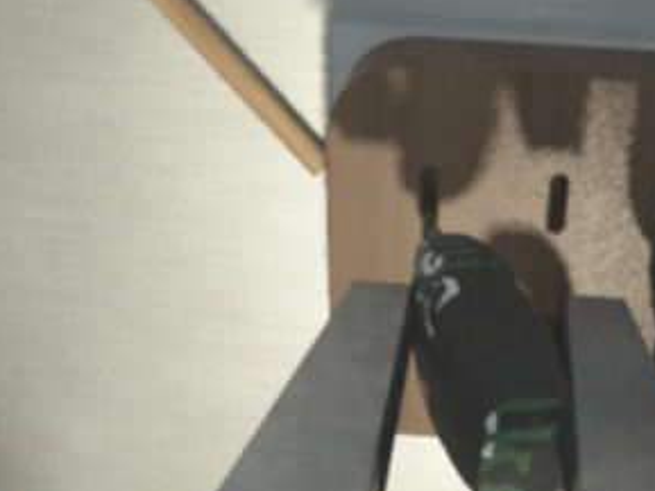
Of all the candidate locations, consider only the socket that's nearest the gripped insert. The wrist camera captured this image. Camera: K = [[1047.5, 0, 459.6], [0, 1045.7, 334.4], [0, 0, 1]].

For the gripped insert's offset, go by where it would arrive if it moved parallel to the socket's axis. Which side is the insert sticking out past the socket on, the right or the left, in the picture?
right
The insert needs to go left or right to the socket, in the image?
Left
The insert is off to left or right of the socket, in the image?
Right
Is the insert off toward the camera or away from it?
away
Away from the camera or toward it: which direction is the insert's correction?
Toward the camera.
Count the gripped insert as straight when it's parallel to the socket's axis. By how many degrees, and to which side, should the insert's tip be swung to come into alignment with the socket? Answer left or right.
16 degrees, right
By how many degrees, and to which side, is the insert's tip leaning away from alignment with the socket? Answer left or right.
16 degrees, left
